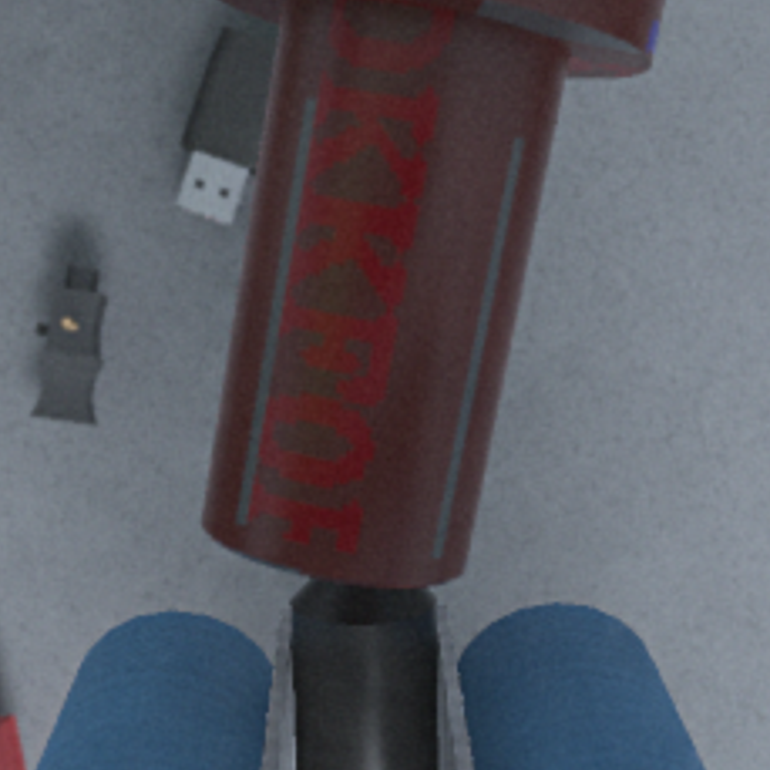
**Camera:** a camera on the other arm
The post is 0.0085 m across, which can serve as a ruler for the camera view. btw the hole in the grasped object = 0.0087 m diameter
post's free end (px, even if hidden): (362, 569)
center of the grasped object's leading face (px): (333, 547)
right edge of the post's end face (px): (404, 568)
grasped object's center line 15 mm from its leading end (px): (387, 246)
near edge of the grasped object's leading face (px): (333, 584)
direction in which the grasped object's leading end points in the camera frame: [-0.18, 0.96, 0.19]
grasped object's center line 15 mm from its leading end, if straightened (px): (324, 241)
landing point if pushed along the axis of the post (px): (335, 626)

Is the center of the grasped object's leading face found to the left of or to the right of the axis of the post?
left

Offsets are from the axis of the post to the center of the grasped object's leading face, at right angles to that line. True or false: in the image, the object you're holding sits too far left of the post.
True

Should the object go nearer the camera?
No

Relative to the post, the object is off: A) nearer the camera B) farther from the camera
A

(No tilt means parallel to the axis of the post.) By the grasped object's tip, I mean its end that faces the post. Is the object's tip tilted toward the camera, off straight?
Yes.

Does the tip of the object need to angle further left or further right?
Further right
